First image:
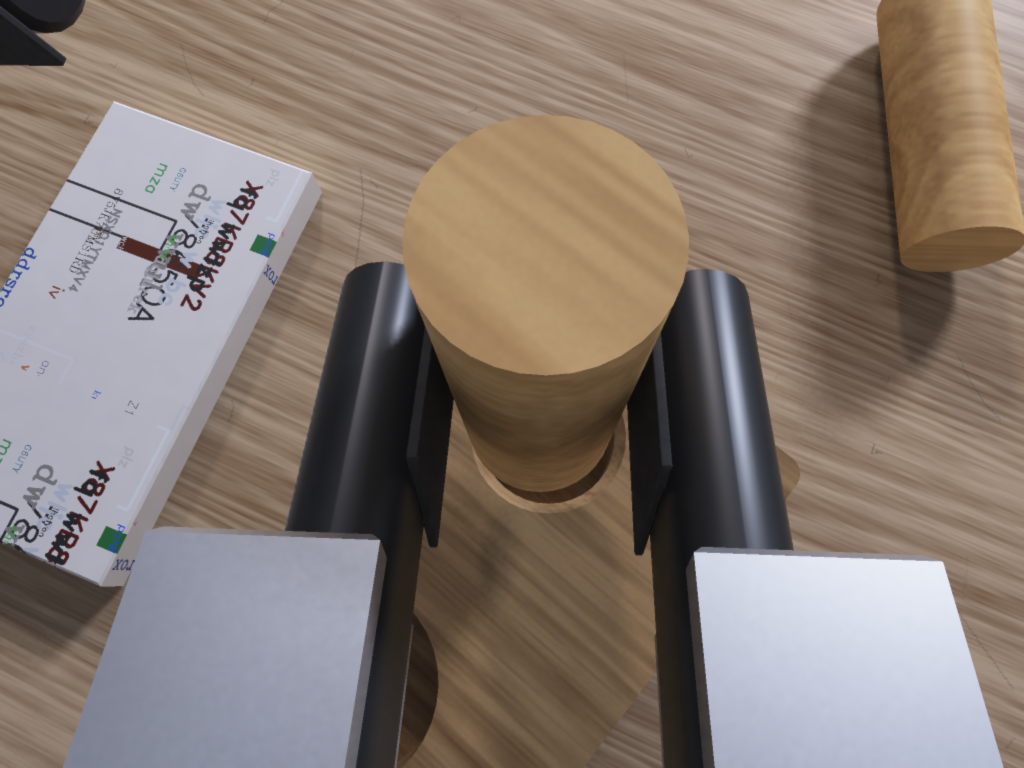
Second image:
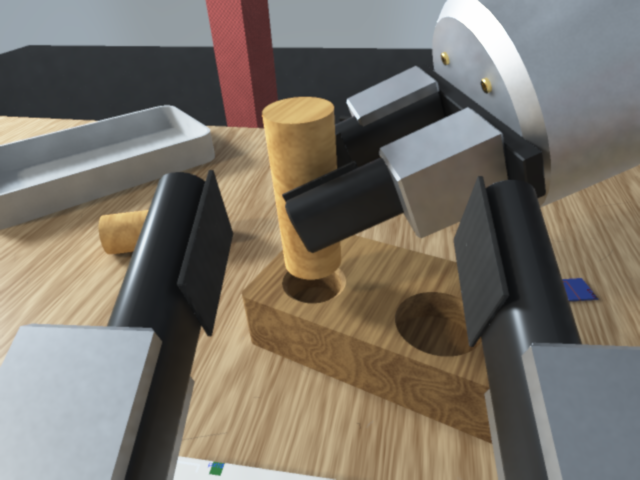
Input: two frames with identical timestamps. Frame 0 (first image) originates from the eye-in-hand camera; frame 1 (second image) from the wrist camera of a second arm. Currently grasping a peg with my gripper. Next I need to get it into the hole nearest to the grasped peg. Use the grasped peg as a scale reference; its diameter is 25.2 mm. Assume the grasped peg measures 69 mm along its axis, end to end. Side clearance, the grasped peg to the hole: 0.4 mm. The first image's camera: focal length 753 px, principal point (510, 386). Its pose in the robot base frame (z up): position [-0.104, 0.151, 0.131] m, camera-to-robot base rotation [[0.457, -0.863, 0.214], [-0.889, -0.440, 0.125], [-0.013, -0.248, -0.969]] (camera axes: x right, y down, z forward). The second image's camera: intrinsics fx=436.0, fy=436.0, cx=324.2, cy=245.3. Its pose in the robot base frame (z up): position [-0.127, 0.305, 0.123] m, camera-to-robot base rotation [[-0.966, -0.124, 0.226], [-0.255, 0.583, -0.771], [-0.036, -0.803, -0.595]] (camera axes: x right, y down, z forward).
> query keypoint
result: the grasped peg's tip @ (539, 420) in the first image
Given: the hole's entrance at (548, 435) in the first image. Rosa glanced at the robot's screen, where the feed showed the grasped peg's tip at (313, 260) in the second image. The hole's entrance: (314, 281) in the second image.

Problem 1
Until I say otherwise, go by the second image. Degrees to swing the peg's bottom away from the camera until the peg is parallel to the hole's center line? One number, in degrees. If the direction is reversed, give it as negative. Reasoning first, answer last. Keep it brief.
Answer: Bottom at (313, 260)
50 mm back along its center line: (303, 158)
If it were straight, that would be at (306, 157)
The difference has a component of 1.2 px toward the camera
At about 1.14 px/mm, that's 1.2 / 1.14 = 1.1 mm
Its tail end leans asin(1.1 / 50) = 1° that way, so its bottom points away from the camera
Answer: -1
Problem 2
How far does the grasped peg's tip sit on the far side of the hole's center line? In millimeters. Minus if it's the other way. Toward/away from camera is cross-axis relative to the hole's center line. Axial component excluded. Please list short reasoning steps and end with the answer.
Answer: Bottom at (313, 260), hole at (314, 281)
Gap along the axis ≈ 14.0 mm
Pushed straight in, it lands at (314, 283)
Its miss has a component of 2.9 px toward the camera
Scale that way ≈ 1.41 px/mm
Offset = 2.9 / 1.41 = 2.1 mm
Answer: -2.1
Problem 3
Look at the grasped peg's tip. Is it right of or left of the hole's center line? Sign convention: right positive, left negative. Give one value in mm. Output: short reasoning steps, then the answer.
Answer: Bottom at (313, 260), hole at (314, 281)
Gap along the axis ≈ 14.0 mm
Pushed straight in, it lands at (314, 283)
Its miss has a component of 0.7 px right
Scale that way ≈ 2.13 px/mm
Offset = 0.7 / 2.13 = 0.3 mm
Answer: 0.3
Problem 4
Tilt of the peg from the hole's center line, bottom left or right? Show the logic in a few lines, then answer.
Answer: Bottom at (313, 260)
50 mm back along its center line: (303, 158)
If it were straight, that would be at (306, 157)
The difference has a component of 3.5 px left
At about 2.64 px/mm, that's 3.5 / 2.64 = 1.3 mm
Its tail end leans asin(1.3 / 50) = 1° that way, so its bottom points right
Answer: Right
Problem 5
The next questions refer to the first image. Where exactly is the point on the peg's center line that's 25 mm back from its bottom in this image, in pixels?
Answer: (540, 380)
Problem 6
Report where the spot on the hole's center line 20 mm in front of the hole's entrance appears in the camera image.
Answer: (552, 413)
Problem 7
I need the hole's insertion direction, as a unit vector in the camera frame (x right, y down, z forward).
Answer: [0.01, 0.25, 0.97]
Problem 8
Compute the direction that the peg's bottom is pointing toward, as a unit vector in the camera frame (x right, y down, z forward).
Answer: [0.03, 0.28, 0.96]
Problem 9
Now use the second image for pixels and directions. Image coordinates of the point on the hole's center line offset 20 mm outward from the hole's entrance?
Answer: (311, 247)
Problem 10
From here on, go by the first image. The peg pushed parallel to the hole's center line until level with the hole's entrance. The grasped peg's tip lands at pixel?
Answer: (537, 435)
